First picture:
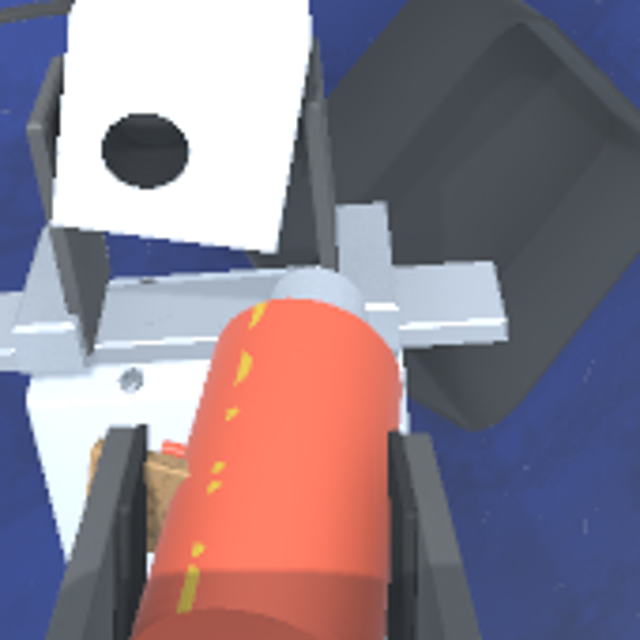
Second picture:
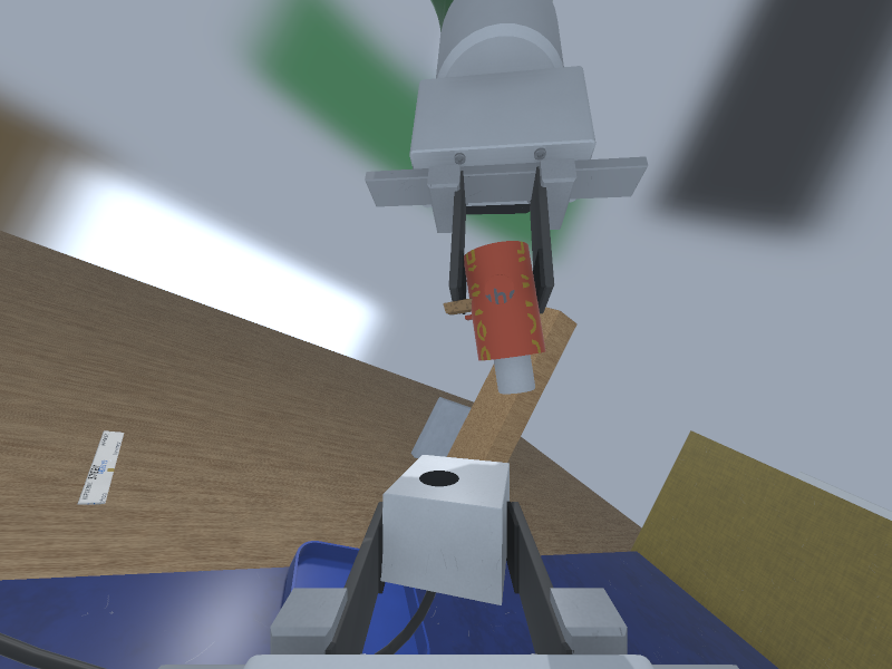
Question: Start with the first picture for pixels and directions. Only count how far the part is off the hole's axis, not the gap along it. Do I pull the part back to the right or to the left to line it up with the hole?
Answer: left

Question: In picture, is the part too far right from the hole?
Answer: Yes

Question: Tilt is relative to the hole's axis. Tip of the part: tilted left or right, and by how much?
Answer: Right by 8.9°

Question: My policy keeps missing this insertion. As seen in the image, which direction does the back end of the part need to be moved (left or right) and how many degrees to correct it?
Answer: Right, 8.9 degrees

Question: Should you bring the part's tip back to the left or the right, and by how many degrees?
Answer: The left, 8.9°
